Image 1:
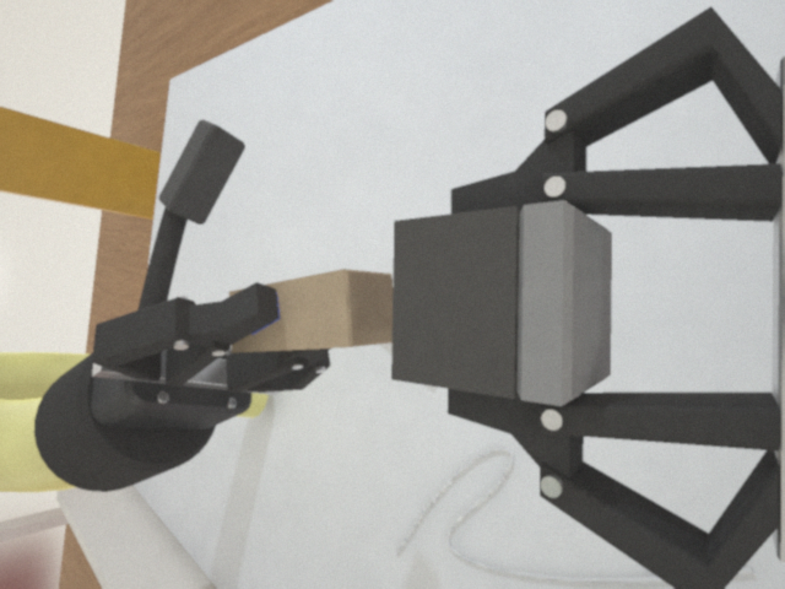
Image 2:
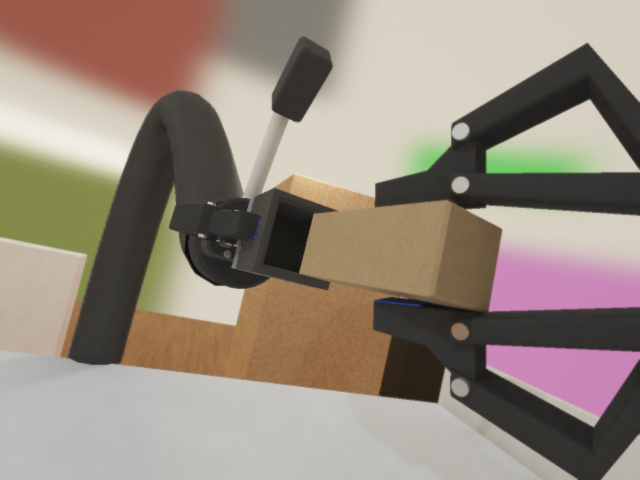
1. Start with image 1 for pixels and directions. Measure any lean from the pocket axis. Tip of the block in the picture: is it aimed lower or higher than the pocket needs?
higher

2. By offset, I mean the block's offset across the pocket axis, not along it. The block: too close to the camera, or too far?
Too far

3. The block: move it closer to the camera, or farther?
Closer

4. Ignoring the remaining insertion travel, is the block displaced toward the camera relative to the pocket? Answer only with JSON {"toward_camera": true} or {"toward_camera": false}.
{"toward_camera": false}

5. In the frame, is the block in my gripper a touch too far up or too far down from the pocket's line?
down
